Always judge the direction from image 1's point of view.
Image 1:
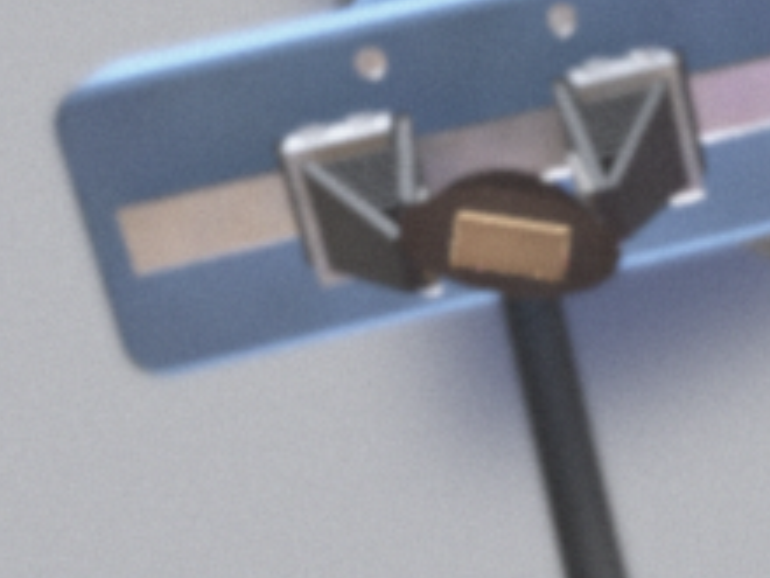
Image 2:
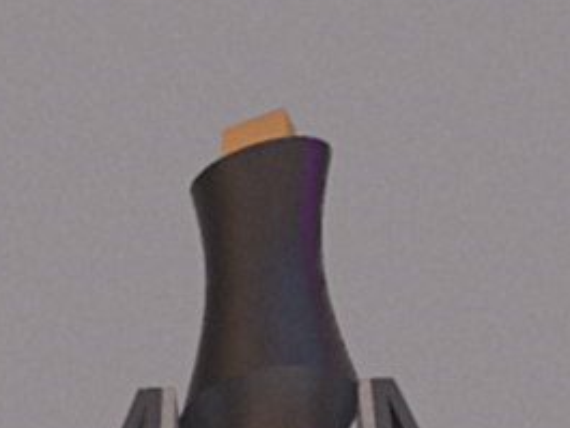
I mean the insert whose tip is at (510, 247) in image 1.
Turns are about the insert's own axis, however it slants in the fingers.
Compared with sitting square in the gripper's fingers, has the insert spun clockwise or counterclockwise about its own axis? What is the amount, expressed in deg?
Clockwise, 22 degrees

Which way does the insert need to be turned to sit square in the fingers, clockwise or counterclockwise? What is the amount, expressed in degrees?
Counterclockwise, 22 degrees

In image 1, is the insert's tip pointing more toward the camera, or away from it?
Toward
